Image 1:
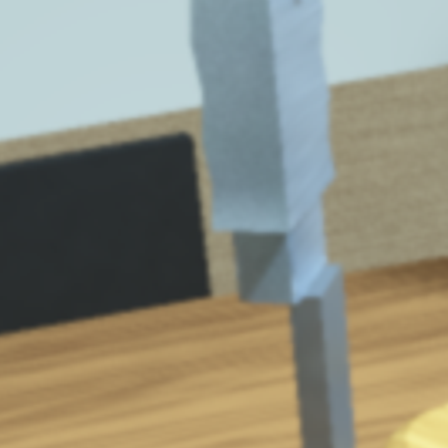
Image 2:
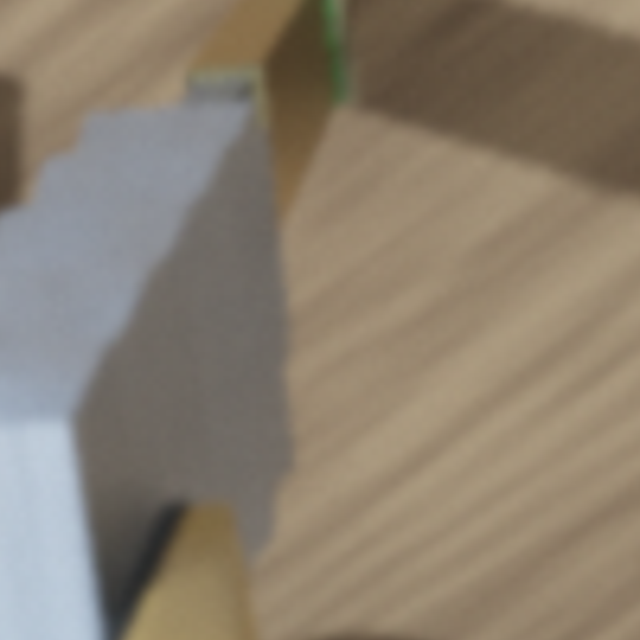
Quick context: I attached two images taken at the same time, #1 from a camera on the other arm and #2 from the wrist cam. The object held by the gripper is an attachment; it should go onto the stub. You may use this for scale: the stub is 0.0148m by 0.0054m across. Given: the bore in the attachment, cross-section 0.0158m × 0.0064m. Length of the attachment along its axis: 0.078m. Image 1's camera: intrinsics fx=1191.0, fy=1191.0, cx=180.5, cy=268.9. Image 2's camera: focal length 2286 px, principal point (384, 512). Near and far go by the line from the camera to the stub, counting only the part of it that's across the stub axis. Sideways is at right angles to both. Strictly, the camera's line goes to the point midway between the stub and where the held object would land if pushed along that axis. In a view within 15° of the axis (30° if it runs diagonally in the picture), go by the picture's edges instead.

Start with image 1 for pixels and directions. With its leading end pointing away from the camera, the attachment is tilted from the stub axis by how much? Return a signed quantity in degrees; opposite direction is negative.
0

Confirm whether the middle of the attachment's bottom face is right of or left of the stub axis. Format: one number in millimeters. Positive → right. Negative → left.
-5.2

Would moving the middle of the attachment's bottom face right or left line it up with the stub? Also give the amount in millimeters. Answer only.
5.2 mm right

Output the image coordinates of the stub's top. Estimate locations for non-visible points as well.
(315, 279)

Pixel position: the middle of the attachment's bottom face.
(284, 282)

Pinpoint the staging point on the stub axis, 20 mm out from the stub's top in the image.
(306, 162)

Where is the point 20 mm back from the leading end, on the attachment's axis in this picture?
(273, 165)

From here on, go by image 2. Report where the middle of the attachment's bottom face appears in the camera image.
(221, 243)

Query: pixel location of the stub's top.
(165, 268)

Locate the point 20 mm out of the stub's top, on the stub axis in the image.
(119, 346)

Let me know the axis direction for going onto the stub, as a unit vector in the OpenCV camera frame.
[0.08, -0.39, 0.92]

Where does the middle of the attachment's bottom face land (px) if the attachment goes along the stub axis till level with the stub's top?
(221, 242)

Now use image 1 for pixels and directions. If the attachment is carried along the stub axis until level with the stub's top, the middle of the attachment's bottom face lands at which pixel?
(284, 283)

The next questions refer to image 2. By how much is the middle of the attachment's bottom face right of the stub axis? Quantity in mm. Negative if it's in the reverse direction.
3.0
